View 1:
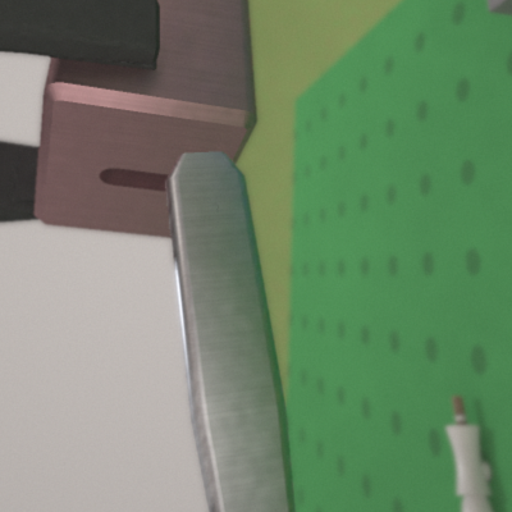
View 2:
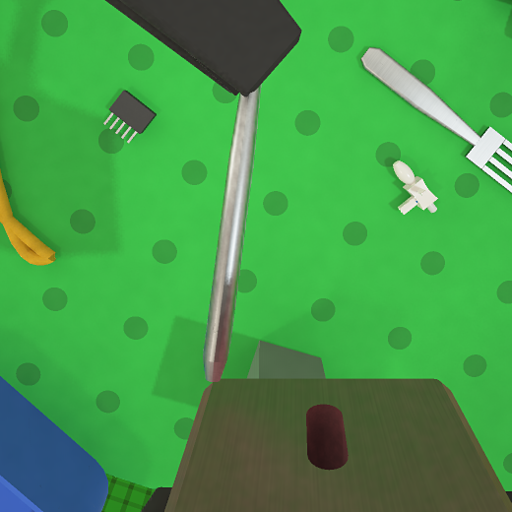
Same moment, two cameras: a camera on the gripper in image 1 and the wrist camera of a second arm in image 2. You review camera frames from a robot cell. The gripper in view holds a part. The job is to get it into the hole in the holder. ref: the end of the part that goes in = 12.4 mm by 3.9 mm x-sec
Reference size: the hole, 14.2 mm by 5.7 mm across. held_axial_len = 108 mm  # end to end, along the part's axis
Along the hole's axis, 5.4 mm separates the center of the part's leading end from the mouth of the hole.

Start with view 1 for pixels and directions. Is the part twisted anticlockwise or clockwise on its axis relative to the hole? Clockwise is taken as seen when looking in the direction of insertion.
anticlockwise

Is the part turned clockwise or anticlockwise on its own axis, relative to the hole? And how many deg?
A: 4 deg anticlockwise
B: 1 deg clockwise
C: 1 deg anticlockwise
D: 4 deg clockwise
A

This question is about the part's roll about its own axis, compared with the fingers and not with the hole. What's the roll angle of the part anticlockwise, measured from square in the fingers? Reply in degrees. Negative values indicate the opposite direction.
-13

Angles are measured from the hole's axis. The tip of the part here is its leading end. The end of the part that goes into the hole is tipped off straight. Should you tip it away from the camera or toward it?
away

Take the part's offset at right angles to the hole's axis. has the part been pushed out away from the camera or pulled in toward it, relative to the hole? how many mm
pulled in toward the camera, 16 mm

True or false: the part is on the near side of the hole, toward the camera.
True

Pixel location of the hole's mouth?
(139,179)

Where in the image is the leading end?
(202,155)

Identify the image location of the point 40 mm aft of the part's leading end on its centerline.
(245,455)

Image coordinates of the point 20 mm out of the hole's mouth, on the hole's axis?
(130,289)

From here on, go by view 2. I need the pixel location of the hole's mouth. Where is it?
(325,433)

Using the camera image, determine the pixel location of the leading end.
(214,372)

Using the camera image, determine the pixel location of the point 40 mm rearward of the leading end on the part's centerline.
(245,133)

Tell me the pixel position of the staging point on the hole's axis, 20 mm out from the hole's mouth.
(323,305)

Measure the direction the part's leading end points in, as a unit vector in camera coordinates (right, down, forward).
[-0.13, 0.99, -0.05]

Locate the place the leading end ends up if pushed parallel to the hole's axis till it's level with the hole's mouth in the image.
(215,403)

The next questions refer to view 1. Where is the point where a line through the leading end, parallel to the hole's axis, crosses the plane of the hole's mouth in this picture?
(202,127)

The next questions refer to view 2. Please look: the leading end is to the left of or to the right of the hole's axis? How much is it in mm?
left, 17 mm

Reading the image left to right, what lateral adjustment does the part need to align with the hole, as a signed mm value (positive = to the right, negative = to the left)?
+17 mm
